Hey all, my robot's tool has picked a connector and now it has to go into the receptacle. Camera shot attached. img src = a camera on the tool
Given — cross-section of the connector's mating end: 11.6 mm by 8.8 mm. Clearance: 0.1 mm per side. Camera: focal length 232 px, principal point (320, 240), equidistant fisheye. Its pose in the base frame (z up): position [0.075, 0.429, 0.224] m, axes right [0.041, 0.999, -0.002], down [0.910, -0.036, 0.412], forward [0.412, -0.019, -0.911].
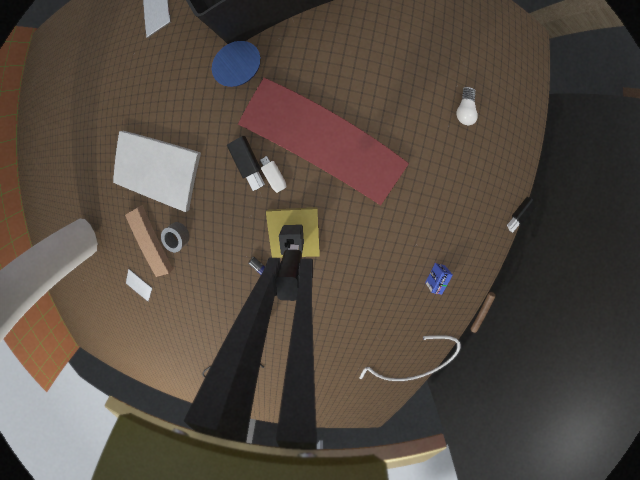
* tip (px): (295, 251)
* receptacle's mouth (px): (290, 244)
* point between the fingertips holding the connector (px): (290, 268)
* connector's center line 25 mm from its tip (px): (291, 266)
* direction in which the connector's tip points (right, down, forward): [0.00, -0.41, 0.91]
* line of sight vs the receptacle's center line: 27°
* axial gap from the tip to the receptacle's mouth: 27 mm
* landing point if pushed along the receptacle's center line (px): (298, 237)
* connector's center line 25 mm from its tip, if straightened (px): (291, 266)
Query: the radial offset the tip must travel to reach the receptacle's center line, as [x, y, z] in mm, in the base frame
[7.0, -7.6, 0.0]
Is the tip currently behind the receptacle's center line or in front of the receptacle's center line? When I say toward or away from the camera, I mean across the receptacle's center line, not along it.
in front
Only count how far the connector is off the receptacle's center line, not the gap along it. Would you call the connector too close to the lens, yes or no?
Yes
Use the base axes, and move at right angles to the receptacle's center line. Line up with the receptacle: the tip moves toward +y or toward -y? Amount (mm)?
8 mm -y
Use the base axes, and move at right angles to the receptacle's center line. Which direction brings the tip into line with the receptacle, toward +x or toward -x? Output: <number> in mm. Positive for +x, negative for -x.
7
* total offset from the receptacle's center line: 10 mm
